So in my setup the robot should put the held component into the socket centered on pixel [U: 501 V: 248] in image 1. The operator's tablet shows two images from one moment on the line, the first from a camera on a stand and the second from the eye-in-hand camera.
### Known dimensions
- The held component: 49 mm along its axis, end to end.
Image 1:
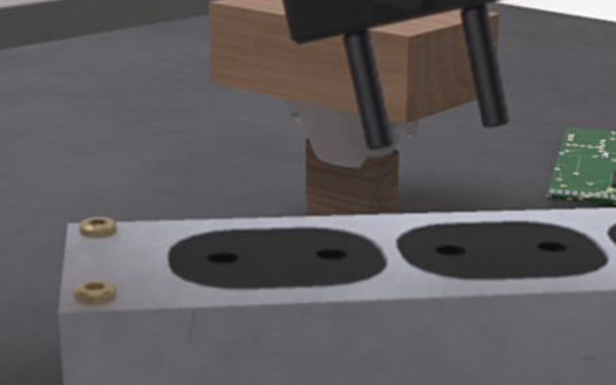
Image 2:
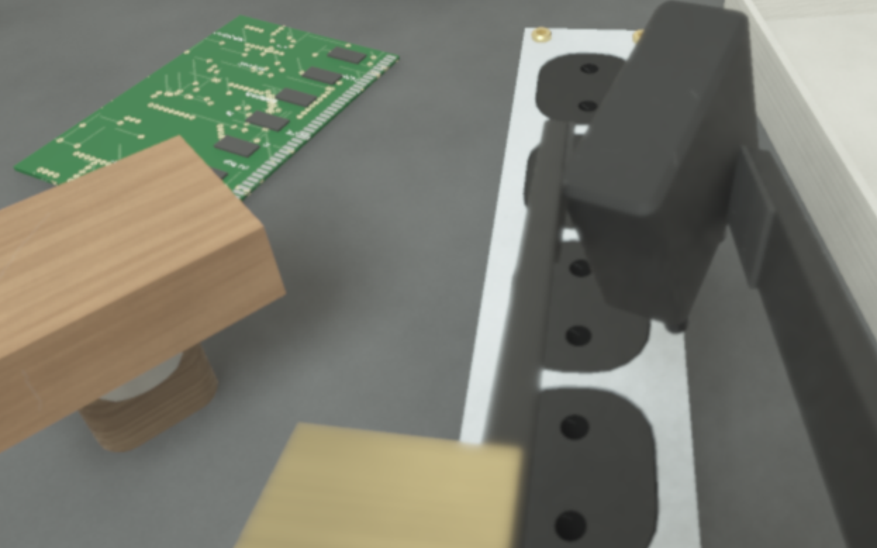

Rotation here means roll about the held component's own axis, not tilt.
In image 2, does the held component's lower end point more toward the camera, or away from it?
away
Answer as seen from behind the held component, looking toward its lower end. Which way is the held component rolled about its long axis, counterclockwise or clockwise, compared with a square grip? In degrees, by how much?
clockwise, 21 degrees
